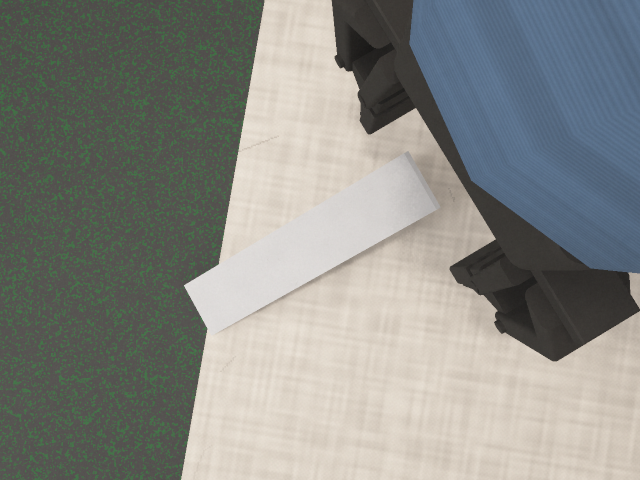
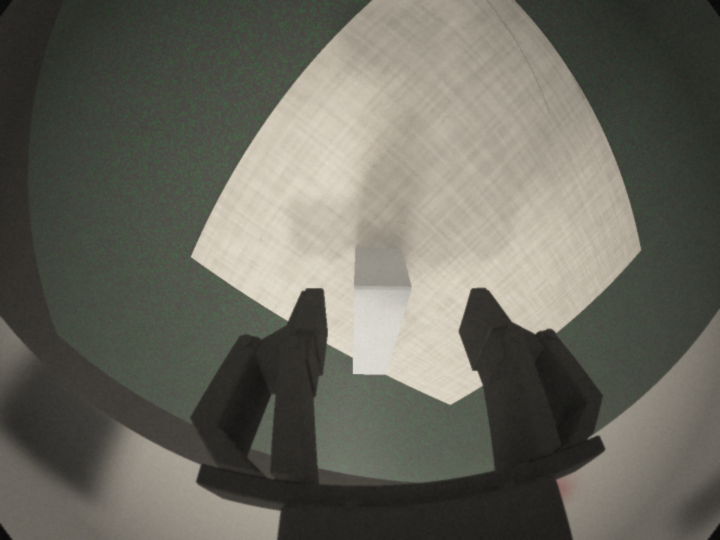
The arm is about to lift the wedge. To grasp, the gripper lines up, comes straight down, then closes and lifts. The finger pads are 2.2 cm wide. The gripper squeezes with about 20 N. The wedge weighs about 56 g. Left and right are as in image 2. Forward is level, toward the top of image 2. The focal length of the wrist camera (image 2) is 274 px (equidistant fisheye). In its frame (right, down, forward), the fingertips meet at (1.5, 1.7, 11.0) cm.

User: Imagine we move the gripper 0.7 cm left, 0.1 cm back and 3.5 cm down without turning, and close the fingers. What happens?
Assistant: It's held firmly, and lifts cleanly.

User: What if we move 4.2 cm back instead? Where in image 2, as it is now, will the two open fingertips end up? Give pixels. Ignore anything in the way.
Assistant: (333, 374) and (444, 371)

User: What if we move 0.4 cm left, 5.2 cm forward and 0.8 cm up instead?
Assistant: (299, 192) and (491, 197)

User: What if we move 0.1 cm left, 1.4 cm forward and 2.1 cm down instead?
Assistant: (327, 256) and (455, 257)
